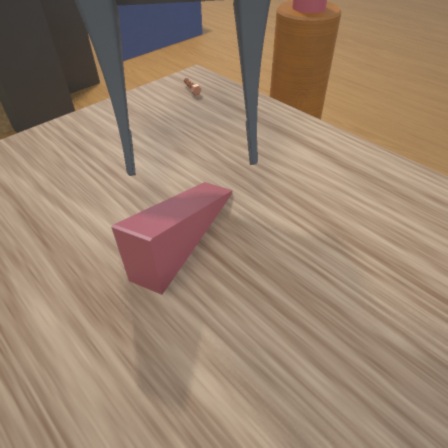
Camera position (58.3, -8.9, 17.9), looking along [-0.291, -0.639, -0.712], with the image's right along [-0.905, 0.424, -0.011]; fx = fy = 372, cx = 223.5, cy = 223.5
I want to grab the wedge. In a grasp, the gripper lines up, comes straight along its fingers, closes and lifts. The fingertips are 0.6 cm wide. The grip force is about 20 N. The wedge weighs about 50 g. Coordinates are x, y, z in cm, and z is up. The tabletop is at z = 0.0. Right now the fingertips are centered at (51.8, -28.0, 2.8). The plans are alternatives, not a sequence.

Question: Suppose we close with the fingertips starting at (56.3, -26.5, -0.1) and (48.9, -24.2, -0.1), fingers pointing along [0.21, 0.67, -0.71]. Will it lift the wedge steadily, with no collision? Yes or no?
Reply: No

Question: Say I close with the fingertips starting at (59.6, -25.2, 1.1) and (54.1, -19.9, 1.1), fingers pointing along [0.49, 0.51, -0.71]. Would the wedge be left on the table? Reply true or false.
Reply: false

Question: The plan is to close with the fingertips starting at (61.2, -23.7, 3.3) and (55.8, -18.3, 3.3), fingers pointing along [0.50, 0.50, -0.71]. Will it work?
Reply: No.

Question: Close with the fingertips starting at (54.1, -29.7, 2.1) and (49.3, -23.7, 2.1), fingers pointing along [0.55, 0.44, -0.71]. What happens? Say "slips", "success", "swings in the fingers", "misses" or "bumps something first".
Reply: misses

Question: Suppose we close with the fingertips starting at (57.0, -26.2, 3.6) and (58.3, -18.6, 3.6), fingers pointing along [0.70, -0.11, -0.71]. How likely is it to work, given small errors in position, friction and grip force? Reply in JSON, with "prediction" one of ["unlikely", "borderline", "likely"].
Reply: {"prediction": "unlikely"}

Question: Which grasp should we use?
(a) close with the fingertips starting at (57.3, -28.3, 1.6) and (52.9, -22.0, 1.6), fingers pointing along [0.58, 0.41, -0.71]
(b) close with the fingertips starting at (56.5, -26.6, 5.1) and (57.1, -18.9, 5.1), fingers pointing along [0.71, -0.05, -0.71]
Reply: (a)

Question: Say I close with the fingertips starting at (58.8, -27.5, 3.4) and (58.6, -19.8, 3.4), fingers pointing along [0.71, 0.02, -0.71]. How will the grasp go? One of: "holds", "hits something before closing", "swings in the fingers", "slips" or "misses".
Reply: slips

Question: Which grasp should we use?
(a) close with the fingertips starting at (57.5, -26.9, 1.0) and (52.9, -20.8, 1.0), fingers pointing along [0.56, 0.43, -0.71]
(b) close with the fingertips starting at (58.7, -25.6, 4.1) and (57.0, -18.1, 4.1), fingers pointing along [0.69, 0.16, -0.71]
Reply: (a)

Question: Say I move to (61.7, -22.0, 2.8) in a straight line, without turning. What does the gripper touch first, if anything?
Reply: The wedge
